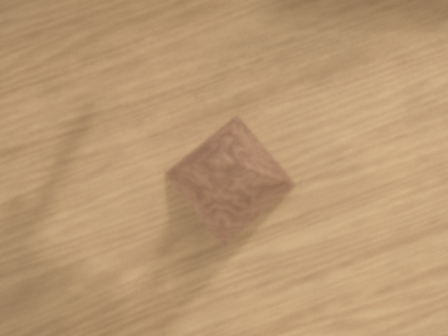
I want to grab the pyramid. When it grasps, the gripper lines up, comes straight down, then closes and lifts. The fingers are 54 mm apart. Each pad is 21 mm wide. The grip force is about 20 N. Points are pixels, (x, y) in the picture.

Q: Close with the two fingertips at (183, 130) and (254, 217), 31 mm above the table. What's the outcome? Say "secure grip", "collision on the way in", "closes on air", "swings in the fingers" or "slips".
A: secure grip
